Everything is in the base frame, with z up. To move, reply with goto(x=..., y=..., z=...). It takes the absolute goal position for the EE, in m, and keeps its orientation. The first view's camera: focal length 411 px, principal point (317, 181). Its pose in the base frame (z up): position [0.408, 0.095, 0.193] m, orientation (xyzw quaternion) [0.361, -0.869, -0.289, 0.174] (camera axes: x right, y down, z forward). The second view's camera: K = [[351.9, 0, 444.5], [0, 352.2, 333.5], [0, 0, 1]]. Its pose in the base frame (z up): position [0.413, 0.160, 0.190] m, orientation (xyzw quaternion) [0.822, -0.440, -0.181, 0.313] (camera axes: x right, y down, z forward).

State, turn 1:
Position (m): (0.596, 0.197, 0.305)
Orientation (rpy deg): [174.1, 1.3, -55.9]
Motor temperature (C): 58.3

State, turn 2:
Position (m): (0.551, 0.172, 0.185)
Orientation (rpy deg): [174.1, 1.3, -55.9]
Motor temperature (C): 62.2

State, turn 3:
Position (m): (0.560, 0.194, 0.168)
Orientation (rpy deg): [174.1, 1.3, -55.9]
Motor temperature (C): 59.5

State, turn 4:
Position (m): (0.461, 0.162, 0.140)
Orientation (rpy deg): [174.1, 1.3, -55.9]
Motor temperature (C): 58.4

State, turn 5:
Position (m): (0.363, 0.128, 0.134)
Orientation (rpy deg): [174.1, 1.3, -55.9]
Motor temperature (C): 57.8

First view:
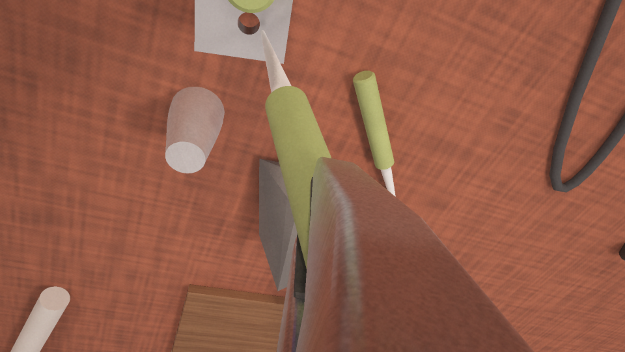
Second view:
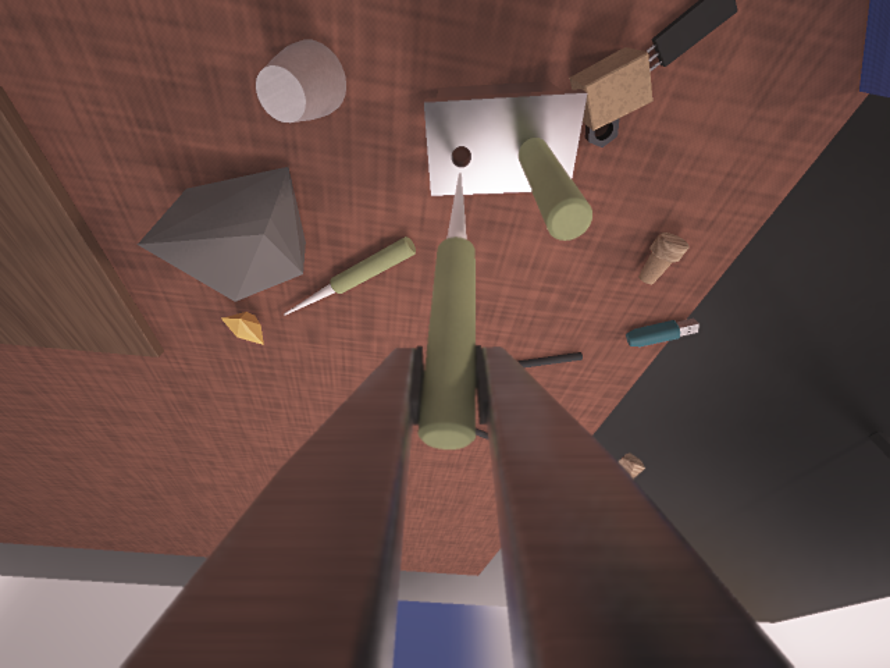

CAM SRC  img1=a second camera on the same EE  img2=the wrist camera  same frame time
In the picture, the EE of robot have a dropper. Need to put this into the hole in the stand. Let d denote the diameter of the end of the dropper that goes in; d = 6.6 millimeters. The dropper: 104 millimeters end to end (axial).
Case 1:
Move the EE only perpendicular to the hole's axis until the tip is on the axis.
goto(x=0.367, y=0.130, z=0.134)
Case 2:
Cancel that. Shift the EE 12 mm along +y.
goto(x=0.363, y=0.140, z=0.134)
